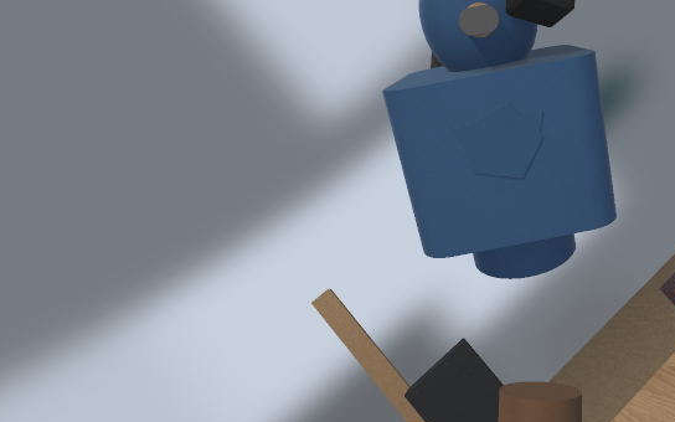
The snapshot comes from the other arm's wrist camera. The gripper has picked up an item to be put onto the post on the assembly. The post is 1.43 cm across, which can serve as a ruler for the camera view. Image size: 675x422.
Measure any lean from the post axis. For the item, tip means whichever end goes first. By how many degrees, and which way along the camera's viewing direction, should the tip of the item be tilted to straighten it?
29.0° toward the camera
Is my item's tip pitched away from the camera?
Yes.
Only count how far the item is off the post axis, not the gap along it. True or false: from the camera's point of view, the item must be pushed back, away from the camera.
True
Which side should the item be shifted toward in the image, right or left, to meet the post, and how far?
Right, 3.4 mm
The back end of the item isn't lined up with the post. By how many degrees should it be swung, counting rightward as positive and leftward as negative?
+11.2°
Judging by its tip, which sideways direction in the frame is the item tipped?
Right
